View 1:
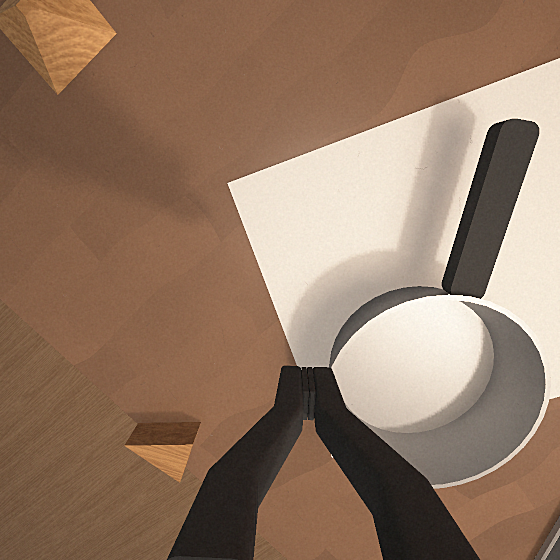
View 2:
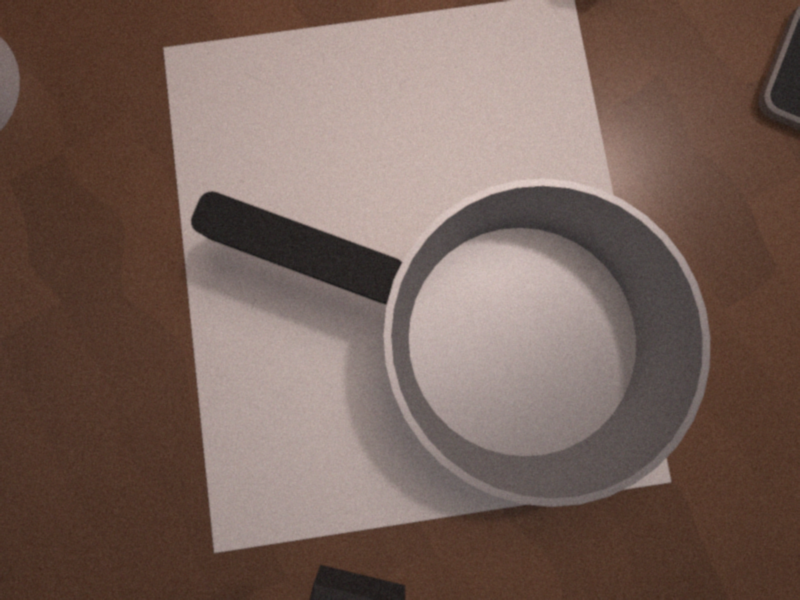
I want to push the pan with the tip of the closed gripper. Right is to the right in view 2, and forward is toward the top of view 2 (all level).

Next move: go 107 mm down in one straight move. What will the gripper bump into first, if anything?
Nothing
